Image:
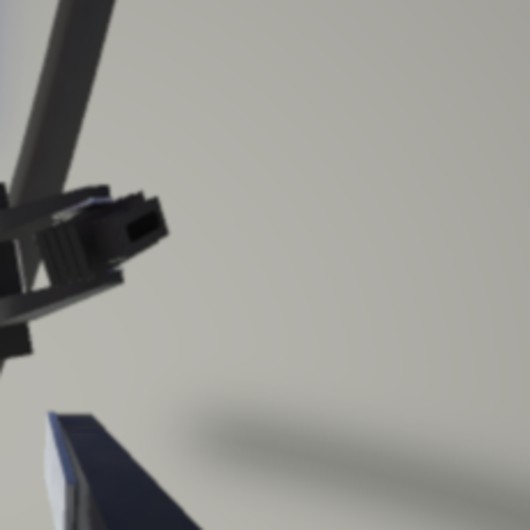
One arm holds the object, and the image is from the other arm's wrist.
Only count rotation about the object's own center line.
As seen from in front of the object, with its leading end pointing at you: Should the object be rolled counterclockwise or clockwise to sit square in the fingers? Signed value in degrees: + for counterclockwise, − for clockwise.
-15
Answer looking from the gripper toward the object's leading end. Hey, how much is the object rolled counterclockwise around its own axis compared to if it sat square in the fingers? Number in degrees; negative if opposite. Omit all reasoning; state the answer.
-15
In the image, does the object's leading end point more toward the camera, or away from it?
Toward
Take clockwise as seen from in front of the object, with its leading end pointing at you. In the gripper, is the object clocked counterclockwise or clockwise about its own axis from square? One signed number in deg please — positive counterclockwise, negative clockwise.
15
